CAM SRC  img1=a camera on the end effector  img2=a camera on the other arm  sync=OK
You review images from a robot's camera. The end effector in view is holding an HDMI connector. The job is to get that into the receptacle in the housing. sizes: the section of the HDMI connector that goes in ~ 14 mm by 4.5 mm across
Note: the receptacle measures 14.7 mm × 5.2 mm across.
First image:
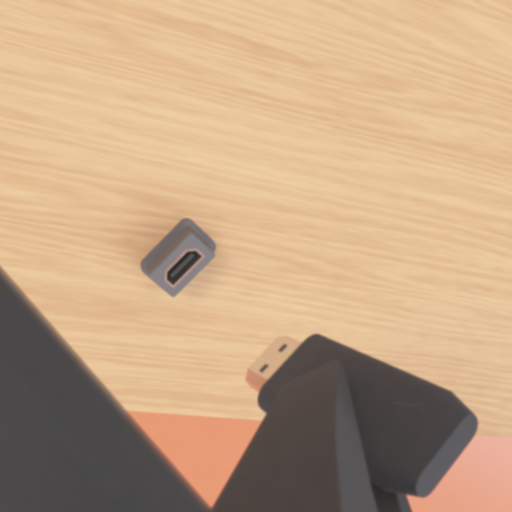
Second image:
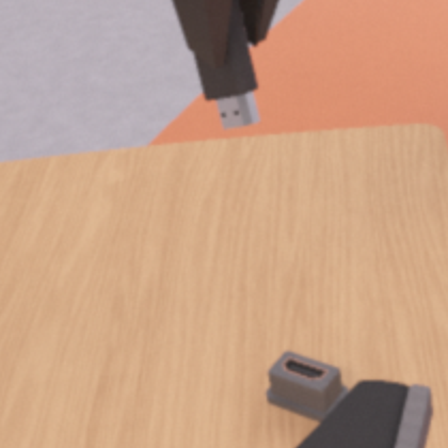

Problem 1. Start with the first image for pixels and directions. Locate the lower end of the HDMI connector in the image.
[266, 358]

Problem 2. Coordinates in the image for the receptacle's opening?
[182, 266]

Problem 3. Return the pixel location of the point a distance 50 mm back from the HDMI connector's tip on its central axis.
[446, 454]

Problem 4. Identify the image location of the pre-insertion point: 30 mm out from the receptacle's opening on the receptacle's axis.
[195, 298]

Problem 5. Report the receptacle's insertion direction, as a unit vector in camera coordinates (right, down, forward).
[-0.28, -0.41, 0.87]

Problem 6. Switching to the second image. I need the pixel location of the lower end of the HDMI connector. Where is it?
[239, 126]

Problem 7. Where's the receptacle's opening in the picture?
[303, 369]

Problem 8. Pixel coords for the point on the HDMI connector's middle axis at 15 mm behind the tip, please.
[226, 74]

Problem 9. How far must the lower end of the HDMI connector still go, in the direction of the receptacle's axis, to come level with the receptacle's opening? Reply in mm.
86.9 mm

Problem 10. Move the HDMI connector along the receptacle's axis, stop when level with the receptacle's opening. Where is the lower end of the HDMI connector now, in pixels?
[275, 360]

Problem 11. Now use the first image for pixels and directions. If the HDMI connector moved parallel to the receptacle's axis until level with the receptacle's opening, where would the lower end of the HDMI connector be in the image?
[204, 243]

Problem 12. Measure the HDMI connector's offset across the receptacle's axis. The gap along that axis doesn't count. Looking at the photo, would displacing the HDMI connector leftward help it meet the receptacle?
Yes

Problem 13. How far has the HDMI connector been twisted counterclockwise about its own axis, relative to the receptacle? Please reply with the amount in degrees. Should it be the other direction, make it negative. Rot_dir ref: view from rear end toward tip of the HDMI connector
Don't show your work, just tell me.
-11

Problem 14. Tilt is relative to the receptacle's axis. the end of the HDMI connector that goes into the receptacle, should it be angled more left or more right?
right

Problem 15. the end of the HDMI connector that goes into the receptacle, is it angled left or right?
left

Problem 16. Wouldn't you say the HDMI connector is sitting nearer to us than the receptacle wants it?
Yes
